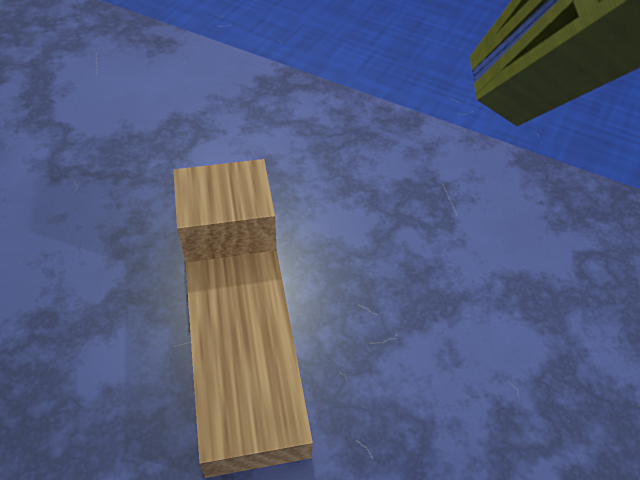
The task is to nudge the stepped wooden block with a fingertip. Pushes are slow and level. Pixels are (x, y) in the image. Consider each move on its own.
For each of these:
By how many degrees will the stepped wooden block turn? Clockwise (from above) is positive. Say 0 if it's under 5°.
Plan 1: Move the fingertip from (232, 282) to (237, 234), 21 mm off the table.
0
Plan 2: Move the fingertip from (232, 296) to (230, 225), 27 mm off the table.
0
